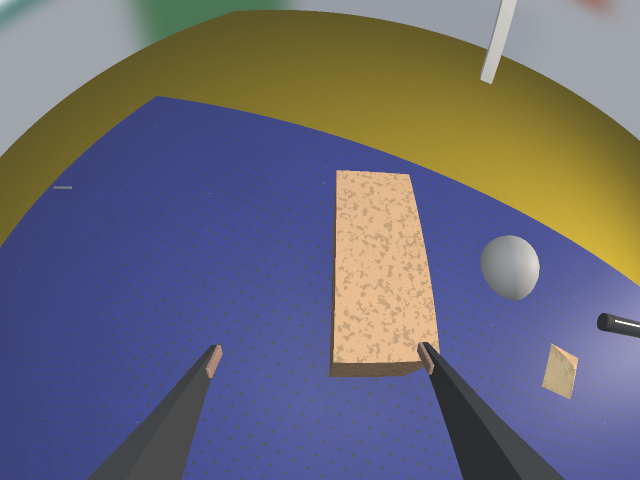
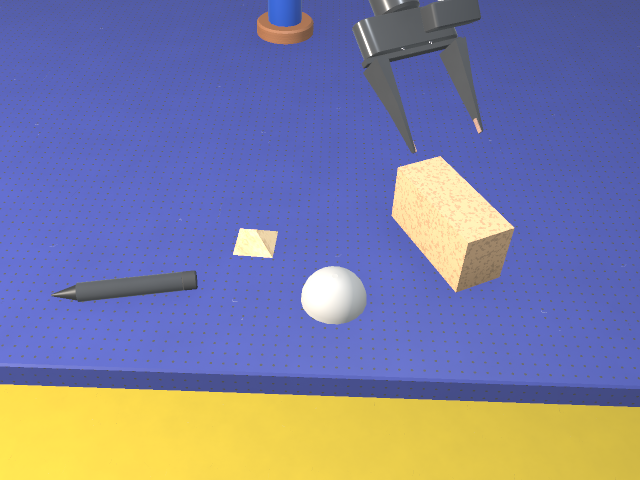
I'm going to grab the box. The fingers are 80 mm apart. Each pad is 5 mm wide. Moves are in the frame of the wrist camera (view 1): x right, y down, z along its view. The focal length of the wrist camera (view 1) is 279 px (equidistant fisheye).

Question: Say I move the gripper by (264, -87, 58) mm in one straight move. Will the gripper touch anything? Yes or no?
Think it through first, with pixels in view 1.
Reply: Path of the gripper's tip: (319, 352) to (602, 193)
Height above the table: 80 mm to 80 mm
Nothing is in the way.
Answer: No
